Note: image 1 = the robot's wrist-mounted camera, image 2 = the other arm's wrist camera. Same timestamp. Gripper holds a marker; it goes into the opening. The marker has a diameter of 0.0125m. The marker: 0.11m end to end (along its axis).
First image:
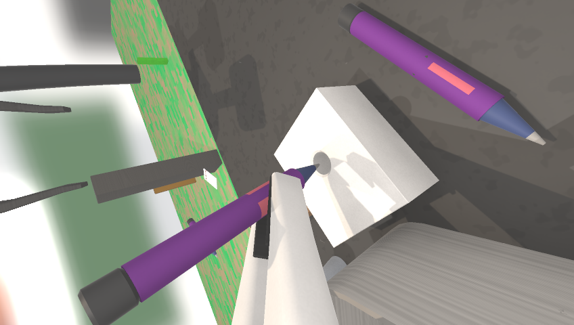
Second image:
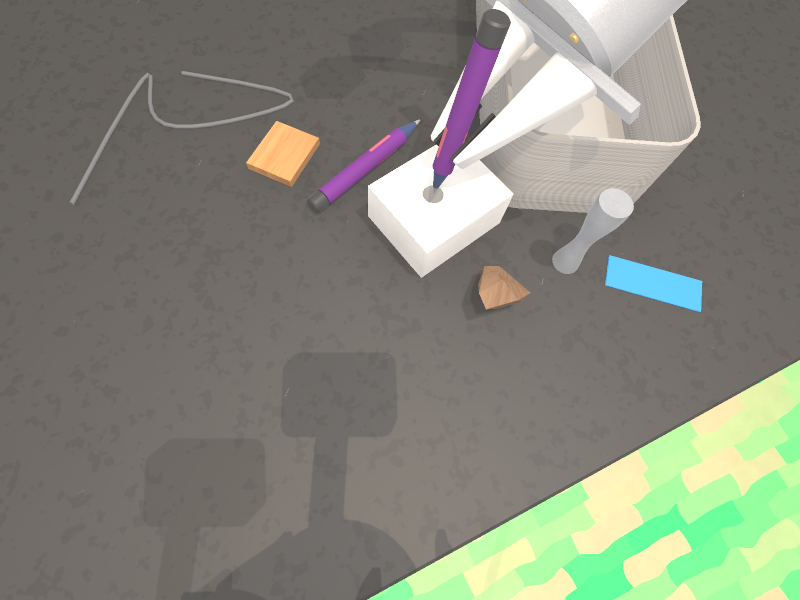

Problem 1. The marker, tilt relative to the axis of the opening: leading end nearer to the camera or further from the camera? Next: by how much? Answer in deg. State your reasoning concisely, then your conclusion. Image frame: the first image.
Leading end at (318, 164)
50 mm back along its center line: (253, 206)
If it were straight, that would be at (242, 191)
The difference has a component of 3.9 px nearer to the camera
At about 1.08 px/mm, that's 3.9 / 1.08 = 3.6 mm
Its tail end leans asin(3.6 / 50) = 4° that way, so its leading end points further from the camera
So: further, 4°

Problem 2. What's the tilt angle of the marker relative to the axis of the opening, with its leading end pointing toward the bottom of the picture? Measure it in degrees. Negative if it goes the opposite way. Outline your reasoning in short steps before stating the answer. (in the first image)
Leading end at (318, 164)
50 mm back along its center line: (253, 206)
If it were straight, that would be at (242, 191)
The difference has a component of 17.5 px toward the bottom of the picture
At about 2.3 px/mm, that's 17.5 / 2.3 = 7.6 mm
Its tail end leans asin(7.6 / 50) = 9° that way, so its leading end points toward the top of the picture
So: -9

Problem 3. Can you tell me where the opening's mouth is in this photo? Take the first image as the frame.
(320, 163)

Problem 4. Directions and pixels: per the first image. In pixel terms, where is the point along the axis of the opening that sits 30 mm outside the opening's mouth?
(279, 178)

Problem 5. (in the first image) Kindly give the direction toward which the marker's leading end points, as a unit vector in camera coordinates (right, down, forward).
[0.65, -0.35, 0.68]

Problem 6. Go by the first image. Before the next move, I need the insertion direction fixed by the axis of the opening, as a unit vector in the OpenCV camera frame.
[0.75, -0.23, 0.62]

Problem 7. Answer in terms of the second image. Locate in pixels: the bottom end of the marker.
(433, 192)

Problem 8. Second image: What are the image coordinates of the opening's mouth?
(433, 193)

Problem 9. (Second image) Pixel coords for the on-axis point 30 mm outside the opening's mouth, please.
(439, 162)

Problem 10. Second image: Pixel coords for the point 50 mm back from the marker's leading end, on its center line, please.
(456, 129)

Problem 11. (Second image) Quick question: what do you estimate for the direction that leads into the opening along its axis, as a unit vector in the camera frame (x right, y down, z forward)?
[-0.06, 0.37, 0.93]

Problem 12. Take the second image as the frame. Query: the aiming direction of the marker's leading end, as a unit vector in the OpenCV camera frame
[-0.18, 0.47, 0.86]

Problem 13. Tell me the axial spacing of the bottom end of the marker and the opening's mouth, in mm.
1.1 mm

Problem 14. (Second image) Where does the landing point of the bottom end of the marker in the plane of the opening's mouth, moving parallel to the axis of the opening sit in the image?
(433, 193)

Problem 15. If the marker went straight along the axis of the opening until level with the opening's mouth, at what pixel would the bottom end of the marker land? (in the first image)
(320, 164)

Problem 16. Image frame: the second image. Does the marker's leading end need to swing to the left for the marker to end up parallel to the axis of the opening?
no
